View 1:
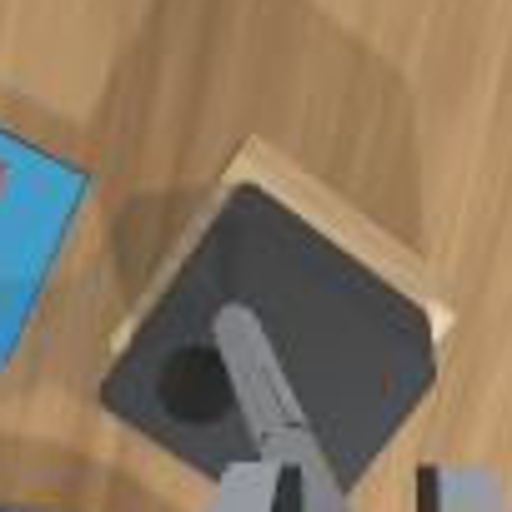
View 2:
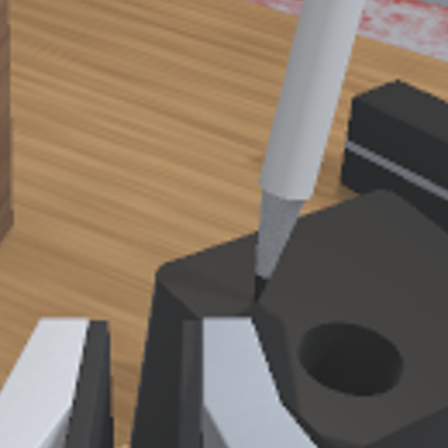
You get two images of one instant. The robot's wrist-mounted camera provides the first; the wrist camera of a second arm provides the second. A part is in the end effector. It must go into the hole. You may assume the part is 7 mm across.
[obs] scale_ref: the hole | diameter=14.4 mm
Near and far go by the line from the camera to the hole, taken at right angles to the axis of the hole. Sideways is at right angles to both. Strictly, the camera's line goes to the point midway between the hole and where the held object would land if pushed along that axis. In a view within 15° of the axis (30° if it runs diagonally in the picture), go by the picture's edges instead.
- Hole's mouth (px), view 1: [196, 385]
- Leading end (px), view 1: [225, 303]
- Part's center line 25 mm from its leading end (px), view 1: [242, 342]
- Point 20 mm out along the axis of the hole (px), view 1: [181, 421]
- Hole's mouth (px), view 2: [350, 358]
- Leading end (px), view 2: [256, 300]
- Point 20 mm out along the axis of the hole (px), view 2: [388, 233]
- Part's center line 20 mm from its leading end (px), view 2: [292, 161]
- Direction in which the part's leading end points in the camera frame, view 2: [-0.21, 0.81, 0.54]
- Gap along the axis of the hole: 0.0002 m
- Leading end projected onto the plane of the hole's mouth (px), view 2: [255, 301]
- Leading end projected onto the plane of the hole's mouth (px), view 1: [225, 302]
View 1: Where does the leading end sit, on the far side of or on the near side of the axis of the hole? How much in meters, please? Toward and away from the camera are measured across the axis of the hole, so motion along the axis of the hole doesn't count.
0.0155 m to the near side
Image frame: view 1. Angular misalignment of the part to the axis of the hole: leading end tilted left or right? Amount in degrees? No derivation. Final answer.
11 degrees left
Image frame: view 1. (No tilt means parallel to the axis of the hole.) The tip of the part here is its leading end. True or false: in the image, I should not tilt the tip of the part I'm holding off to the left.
True
